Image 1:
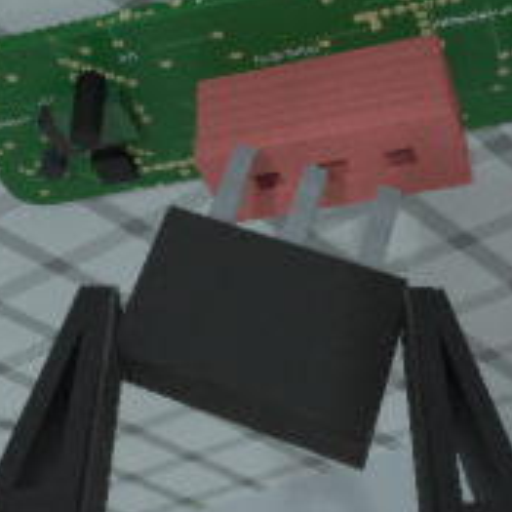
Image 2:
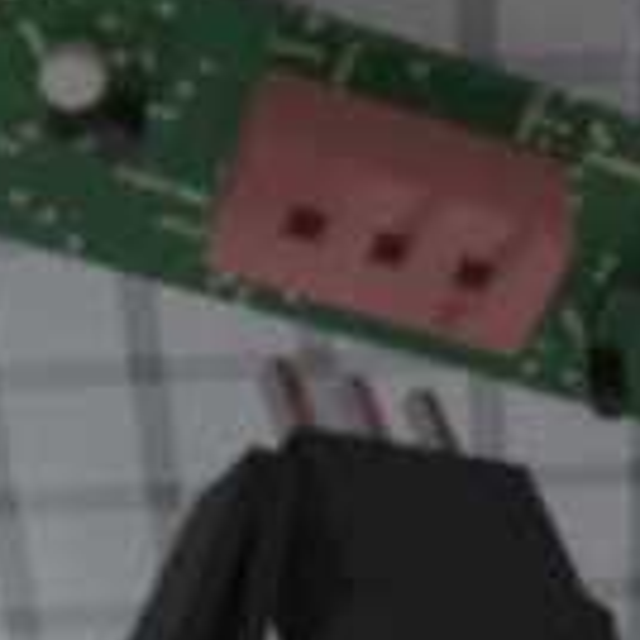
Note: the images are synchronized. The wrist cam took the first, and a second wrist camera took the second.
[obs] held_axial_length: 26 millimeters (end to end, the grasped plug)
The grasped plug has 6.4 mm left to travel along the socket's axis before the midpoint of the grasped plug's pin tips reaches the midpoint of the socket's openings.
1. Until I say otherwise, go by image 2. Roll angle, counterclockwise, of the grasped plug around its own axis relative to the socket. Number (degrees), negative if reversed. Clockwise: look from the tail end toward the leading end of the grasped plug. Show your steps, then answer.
Across its leading end, its midline runs from x=341, y=393 to x=356, y=373
Matched to the socket, that would run from x=343, y=393 to x=353, y=373
So it's rolled about 14° clockwise
Answer: -14
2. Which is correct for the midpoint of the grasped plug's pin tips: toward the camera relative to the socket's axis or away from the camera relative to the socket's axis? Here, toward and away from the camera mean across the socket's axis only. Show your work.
Image 2: leading end at x=348, y=383, socket at x=390, y=252
Image 1: leading end at x=317, y=172, socket at x=334, y=171
Let g be the gap along the axis, d the offset away from image 2's camera, and s the offset to the right in image 2
s ≈ -3.0 mm
In image 2 it looks 11.3 mm out along the axis: 0.62 g + 0.78 d + 0.01 s = 11.3
In image 1 it looks -0.1 mm out along the axis: 0.83 g - 0.49 d + 0.27 s = -0.1
Solving: g = 6.4 mm, d = 9.4 mm
Answer: Away
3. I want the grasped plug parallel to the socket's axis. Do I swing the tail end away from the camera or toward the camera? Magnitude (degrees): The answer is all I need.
7° toward
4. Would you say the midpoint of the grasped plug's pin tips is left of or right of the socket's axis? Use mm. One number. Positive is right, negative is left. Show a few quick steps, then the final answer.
Leading end at x=348, y=383, socket at x=390, y=252
Gap along the axis ≈ 6.4 mm
Pushed straight in, it lands at x=352, y=333
Its miss has a component of 33.7 px left
Scale that way ≈ 11.11 px/mm
Offset = 33.7 / 11.11 = 3.0 mm
Answer: -3.0
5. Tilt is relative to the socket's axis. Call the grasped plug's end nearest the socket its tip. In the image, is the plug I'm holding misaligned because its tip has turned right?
No
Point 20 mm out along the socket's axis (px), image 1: x=349, y=333
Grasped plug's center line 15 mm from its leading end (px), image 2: x=403, y=524
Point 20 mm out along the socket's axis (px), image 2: x=383, y=416
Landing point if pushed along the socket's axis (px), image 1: x=313, y=124
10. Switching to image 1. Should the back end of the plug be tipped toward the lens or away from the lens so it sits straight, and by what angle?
Toward the lens, 4°
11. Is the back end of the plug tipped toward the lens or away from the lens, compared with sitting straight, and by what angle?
Away from the lens, 4°
